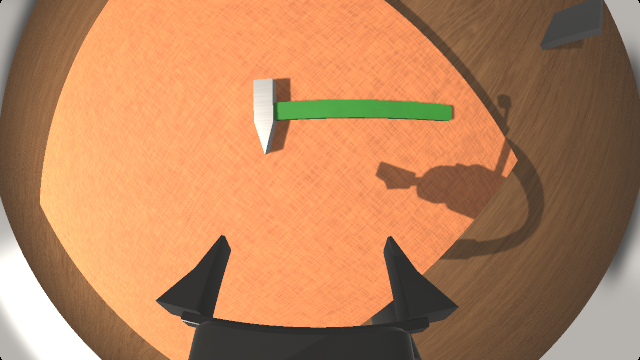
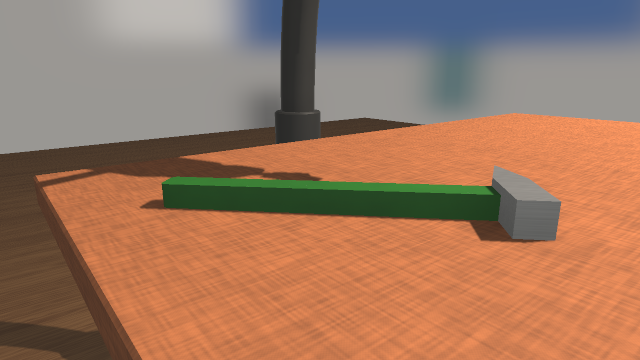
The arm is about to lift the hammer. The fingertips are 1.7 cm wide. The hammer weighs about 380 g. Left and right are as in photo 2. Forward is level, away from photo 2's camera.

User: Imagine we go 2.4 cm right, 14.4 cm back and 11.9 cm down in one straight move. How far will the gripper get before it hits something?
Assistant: All the way
